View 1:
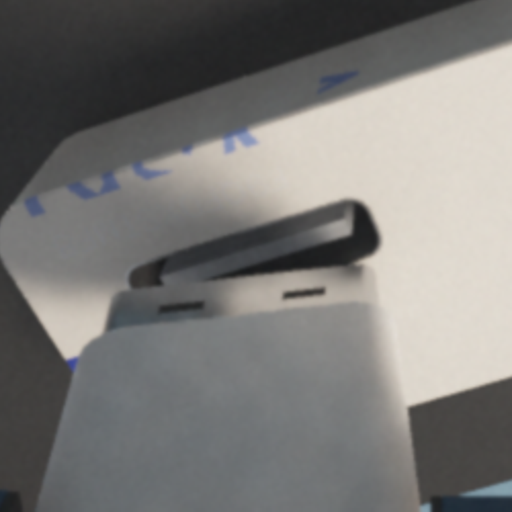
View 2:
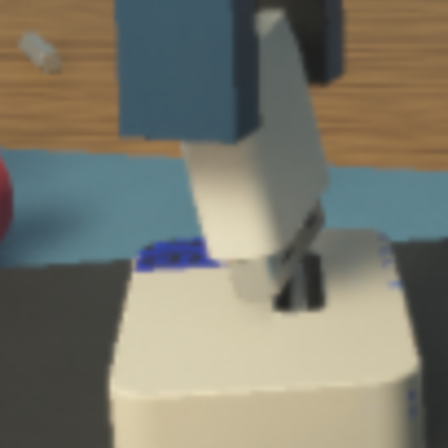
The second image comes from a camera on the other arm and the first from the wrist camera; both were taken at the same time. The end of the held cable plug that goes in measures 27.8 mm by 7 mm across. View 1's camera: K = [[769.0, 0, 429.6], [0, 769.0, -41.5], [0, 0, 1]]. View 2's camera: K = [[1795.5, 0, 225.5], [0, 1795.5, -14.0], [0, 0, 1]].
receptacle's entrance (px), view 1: x=253, y=260
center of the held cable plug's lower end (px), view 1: x=247, y=298
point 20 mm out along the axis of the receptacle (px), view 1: x=210, y=419
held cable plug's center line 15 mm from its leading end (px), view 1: x=239, y=434
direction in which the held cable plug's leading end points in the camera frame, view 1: [-0.16, -0.43, 0.89]
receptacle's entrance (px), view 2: x=297, y=280
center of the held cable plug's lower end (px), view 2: x=282, y=259
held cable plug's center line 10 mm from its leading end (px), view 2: x=267, y=200
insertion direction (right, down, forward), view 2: [0.07, 0.98, 0.16]
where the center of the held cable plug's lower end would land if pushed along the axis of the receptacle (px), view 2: x=284, y=279
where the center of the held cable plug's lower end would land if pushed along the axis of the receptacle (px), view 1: x=253, y=277
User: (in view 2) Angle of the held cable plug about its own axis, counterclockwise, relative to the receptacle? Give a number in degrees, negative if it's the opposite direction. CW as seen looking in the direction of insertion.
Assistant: -20
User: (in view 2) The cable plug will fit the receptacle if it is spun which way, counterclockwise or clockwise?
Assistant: counterclockwise
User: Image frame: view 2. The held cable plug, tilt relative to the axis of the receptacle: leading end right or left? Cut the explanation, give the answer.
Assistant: right
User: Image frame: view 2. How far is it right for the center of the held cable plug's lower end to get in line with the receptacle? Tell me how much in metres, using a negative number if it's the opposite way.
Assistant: 0.002
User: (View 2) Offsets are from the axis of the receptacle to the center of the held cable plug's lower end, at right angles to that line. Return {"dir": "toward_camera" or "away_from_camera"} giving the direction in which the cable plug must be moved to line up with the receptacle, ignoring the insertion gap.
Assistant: {"dir": "toward_camera"}
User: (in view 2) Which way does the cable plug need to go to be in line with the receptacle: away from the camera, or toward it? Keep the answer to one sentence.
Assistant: It needs to go toward the camera.
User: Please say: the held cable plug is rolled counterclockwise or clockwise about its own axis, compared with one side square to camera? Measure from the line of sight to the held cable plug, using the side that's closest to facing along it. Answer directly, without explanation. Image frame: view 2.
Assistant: clockwise
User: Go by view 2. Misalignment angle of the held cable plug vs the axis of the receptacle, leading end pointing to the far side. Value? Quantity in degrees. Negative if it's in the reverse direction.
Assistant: 4
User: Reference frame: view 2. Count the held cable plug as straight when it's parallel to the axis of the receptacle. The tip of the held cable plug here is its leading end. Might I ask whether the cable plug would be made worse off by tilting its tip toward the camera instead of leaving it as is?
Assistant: No
